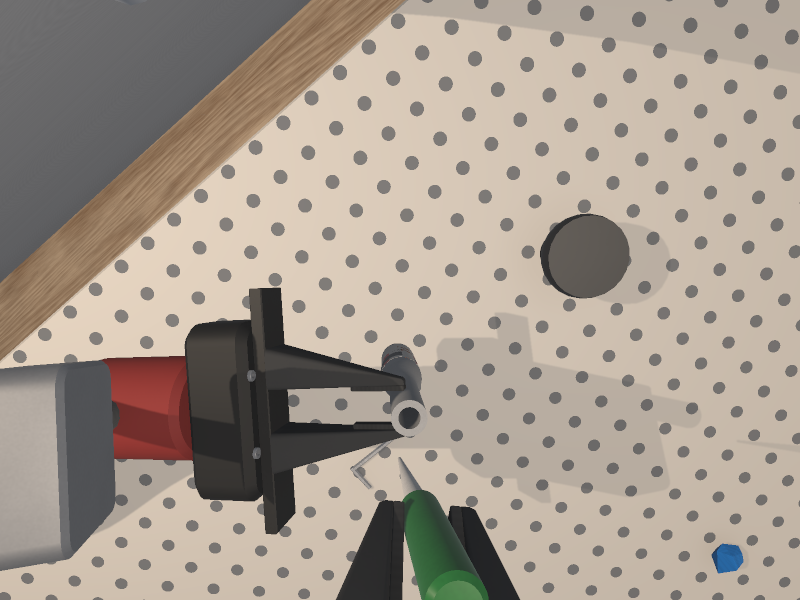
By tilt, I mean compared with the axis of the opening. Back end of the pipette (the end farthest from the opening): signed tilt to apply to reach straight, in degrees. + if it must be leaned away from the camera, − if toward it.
7°
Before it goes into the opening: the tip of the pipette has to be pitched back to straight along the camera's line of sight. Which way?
Toward the lens
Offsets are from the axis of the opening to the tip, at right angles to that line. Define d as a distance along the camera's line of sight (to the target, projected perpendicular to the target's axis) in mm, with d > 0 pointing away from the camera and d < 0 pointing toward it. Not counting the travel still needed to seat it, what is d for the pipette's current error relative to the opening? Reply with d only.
5.9
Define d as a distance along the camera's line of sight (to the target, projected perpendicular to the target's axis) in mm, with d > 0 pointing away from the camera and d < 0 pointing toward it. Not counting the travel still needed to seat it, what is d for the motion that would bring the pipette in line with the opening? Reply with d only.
-5.9
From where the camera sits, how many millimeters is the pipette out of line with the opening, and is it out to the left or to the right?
5.7 mm, to the left
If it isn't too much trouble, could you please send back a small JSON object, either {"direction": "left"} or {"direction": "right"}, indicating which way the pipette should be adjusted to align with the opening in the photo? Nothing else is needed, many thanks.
{"direction": "right"}
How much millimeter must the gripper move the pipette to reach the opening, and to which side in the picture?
5.7 mm to the right
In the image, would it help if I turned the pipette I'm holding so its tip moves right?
Yes
